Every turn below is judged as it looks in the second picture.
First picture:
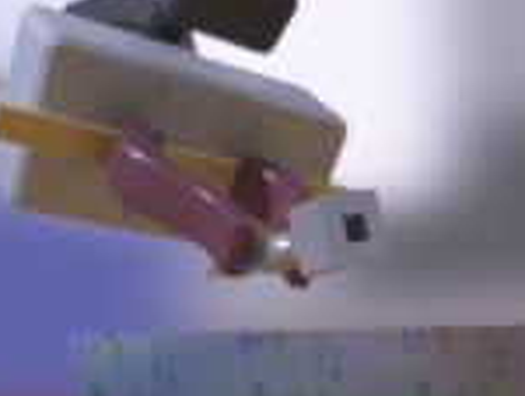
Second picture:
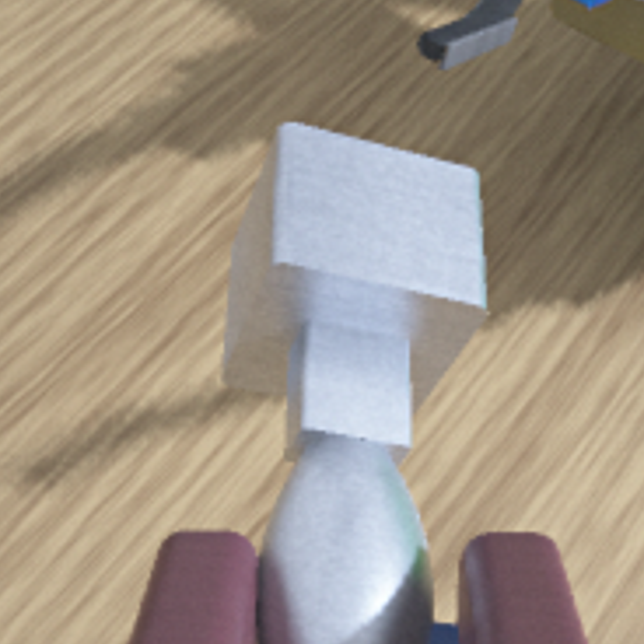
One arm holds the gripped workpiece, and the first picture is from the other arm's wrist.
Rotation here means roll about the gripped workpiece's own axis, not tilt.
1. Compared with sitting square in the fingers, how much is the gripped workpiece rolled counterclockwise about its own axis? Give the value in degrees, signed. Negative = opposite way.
-19
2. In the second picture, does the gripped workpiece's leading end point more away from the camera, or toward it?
Away
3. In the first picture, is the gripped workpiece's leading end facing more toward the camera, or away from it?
Toward
